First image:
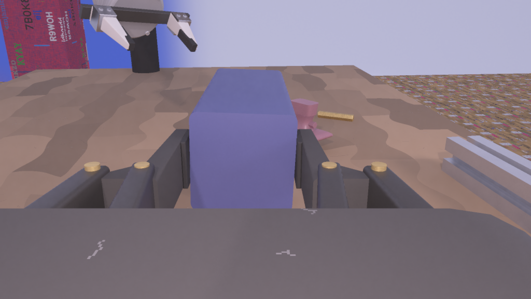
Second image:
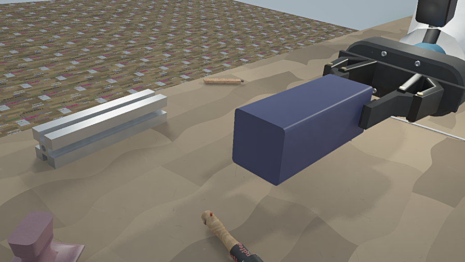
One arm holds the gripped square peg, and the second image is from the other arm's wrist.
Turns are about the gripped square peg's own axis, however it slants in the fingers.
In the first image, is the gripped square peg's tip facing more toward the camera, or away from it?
away
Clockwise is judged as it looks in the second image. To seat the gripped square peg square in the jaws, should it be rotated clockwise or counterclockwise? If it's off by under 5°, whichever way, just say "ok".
ok
